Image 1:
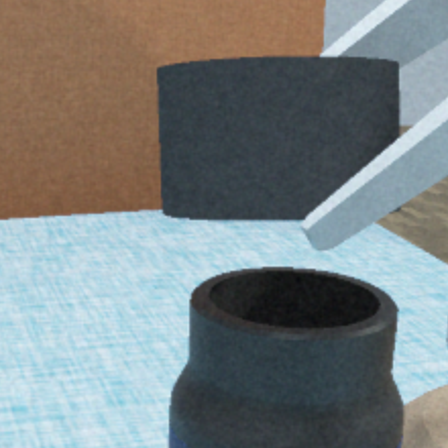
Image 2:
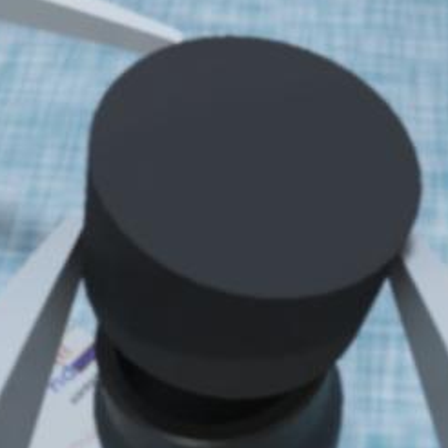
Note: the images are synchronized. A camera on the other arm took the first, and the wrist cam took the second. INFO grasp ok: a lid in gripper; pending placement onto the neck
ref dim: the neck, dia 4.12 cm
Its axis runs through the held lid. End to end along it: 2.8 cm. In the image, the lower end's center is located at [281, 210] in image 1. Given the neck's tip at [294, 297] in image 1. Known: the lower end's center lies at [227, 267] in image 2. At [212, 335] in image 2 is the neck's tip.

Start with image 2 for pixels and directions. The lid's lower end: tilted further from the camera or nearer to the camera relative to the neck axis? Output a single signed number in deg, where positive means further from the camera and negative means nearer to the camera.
1
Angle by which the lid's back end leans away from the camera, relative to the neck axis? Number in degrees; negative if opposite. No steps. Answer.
-1
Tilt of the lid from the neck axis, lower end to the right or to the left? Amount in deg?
10° left
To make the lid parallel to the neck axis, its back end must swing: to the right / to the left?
left
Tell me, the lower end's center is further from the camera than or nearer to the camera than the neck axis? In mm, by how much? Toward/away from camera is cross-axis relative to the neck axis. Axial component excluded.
2.1 mm further
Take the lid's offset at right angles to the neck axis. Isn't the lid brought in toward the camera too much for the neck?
No
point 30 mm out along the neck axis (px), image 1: [303, 146]
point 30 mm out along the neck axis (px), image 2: [204, 229]
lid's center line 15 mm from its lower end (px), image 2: [243, 209]
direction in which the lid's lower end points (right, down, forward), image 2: [-0.16, 0.57, 0.80]
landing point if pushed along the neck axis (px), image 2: [230, 323]
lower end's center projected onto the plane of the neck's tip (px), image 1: [277, 293]
